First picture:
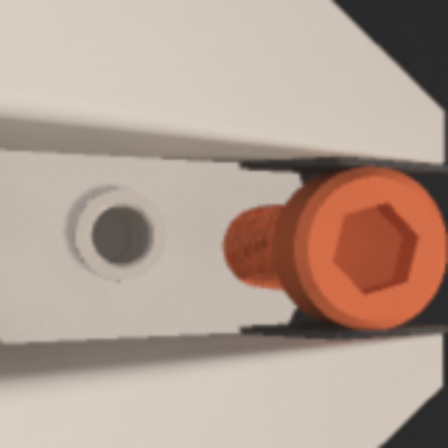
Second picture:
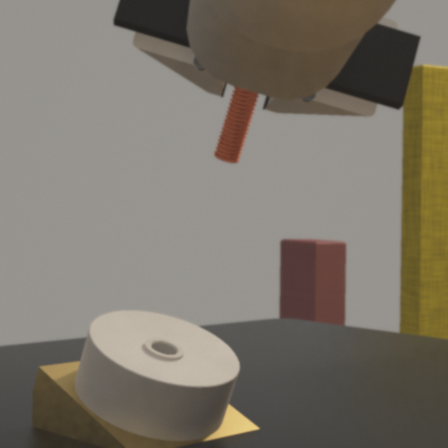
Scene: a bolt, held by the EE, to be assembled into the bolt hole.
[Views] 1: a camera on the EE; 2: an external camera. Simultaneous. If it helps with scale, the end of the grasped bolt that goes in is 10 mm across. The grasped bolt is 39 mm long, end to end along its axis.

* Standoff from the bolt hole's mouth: 81.5 mm
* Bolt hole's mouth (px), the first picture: (121, 235)
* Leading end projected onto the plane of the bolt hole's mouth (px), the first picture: (118, 245)
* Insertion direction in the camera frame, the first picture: [-0.38, -0.02, 0.92]
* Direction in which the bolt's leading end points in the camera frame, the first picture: [-0.35, -0.03, 0.93]
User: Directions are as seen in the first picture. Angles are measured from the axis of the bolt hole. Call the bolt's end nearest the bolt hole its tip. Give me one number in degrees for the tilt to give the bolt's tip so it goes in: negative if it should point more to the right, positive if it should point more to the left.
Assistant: +1.7°
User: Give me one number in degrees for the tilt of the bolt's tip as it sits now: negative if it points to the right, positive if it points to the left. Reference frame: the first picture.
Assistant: -1.7°
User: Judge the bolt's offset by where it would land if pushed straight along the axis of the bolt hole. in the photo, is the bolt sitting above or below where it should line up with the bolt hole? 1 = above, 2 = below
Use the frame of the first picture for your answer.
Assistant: 2
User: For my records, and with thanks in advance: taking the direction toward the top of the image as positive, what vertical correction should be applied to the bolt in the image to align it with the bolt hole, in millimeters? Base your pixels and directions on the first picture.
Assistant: +1.9 mm
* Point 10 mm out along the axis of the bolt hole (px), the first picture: (134, 234)
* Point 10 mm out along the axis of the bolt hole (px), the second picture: (171, 325)
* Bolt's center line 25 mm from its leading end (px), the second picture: (245, 96)
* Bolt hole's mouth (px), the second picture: (164, 347)
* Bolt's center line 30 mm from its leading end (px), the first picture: (345, 248)
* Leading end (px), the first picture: (260, 246)
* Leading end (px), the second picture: (226, 158)
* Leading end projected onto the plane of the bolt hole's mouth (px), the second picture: (168, 349)
